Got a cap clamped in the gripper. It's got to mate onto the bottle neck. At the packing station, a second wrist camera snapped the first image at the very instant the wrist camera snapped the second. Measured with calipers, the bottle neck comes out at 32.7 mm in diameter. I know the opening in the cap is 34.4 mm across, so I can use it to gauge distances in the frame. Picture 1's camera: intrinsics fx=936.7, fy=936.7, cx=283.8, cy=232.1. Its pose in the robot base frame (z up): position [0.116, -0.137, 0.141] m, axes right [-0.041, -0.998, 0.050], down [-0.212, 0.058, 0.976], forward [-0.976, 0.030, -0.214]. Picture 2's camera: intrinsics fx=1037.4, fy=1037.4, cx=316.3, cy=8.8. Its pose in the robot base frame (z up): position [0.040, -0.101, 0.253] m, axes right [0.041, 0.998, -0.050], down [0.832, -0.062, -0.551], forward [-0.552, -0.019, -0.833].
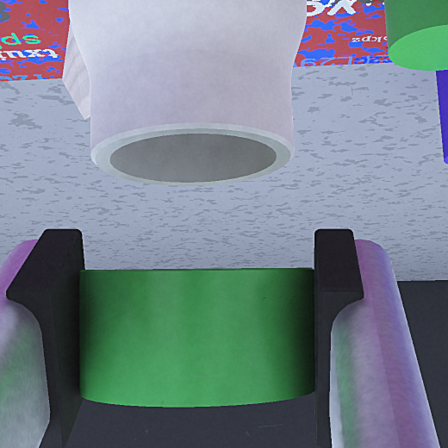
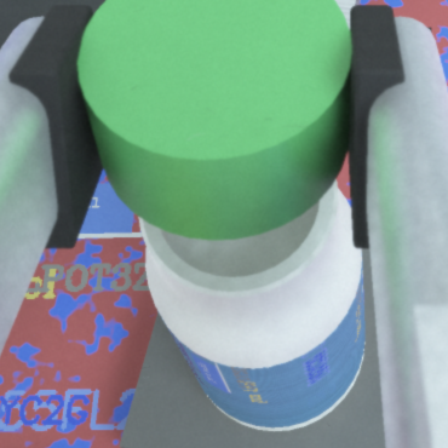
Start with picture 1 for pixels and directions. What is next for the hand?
Tilt the cap's rear end 10° towards the camera, pivoting on its leading end. Shift the cap 3 mm towards the camera. Then guide it straight on.
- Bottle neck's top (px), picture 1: [193, 160]
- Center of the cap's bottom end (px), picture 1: [198, 268]
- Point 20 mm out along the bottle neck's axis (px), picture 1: [197, 282]
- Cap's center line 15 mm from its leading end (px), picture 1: [198, 362]
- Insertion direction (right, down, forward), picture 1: [-0.05, -0.98, 0.21]
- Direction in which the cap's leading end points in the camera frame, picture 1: [-0.01, -1.00, 0.04]
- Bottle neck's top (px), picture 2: [237, 196]
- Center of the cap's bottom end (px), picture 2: [225, 132]
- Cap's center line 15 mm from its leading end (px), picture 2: [217, 67]
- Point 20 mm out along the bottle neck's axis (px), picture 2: [222, 142]
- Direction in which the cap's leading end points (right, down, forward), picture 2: [0.01, 0.69, 0.73]
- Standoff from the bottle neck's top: 17 mm
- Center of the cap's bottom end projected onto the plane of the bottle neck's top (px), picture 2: [238, 180]
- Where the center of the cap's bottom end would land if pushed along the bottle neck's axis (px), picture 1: [195, 165]
